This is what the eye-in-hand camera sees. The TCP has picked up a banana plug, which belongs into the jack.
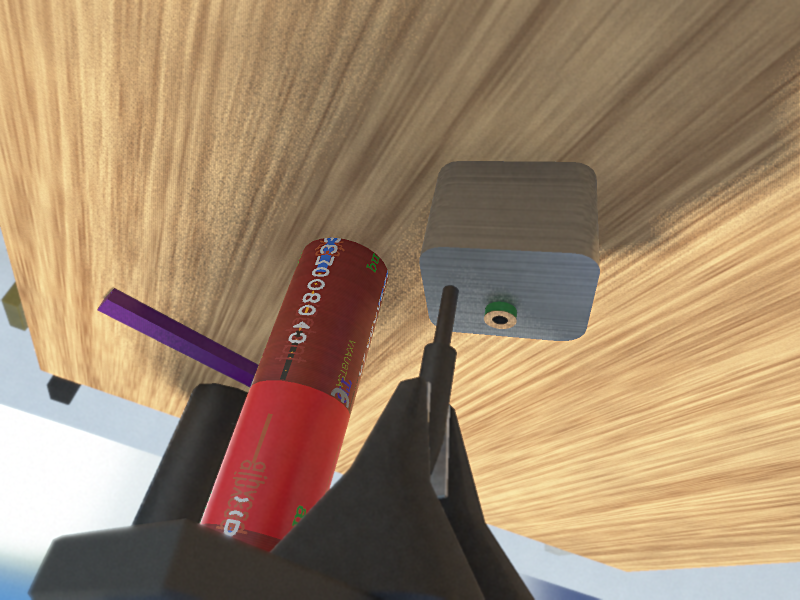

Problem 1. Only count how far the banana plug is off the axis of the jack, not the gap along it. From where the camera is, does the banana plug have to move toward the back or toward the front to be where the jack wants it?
back
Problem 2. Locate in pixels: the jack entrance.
(500, 320)
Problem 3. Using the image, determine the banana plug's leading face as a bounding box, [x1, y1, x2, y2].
[445, 284, 456, 291]
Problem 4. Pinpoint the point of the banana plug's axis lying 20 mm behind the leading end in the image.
(439, 358)
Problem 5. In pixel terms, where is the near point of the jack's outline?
(500, 315)
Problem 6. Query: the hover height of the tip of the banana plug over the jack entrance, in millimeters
4.6
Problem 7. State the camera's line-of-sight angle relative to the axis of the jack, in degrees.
56
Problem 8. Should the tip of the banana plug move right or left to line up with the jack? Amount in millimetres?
13.6 mm right
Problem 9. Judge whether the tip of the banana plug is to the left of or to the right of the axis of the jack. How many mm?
13.6 mm left
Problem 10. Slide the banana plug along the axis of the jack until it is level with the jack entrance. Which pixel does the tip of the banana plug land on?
(453, 273)
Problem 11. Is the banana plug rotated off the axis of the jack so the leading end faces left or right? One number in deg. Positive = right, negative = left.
0
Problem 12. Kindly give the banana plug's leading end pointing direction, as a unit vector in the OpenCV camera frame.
[0.20, -0.79, 0.58]
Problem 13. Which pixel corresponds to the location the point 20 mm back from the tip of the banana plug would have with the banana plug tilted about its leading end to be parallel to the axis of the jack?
(439, 358)
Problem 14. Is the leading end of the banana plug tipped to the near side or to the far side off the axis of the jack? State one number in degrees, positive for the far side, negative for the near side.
0
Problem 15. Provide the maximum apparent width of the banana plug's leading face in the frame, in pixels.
11
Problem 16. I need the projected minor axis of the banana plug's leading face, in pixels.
7
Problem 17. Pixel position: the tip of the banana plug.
(451, 288)
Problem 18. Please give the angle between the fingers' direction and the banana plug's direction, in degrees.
7
